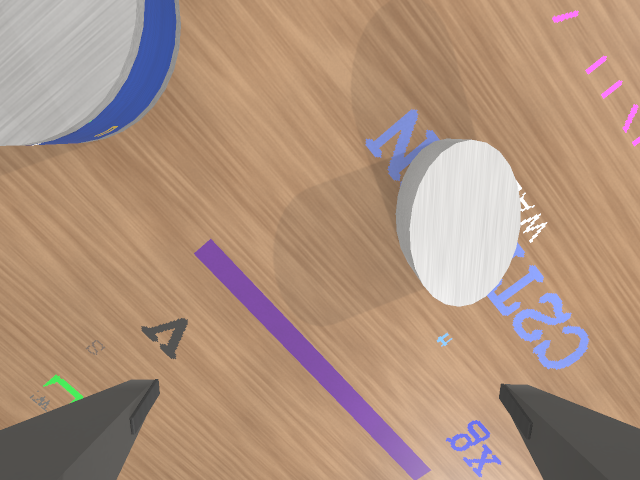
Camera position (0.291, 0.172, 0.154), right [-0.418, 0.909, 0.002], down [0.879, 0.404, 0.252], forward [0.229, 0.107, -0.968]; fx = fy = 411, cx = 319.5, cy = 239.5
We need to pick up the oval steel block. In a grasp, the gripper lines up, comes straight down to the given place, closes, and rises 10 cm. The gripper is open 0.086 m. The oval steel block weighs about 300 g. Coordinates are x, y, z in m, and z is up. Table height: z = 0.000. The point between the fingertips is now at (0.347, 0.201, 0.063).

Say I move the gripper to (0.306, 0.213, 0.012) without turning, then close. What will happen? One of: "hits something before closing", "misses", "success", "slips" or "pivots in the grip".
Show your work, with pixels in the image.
Open fingertips: (284, 219) and (527, 223)
Their height above the table: 0.012 m
Way in: clear.
The fingers overlap it by 0.013 m from their tips.
Width at the pads: 0.035 m
Once gripped, the pads press on it head-on.
Weight: about 300 g
Center of mass: (452, 219), 0.001 m horizontally from the middle of where it's gripped
The pads can hold that.
Answer: success

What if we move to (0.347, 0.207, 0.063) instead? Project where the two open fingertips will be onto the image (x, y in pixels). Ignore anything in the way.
(181, 394) and (519, 399)

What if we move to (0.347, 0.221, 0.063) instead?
(235, 414) and (567, 418)

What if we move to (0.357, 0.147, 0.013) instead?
(61, 271) and (298, 274)

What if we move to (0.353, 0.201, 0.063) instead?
(151, 405) and (487, 409)

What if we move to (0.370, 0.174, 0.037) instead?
(86, 365) and (355, 368)

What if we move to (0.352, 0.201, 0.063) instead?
(153, 401) and (489, 405)
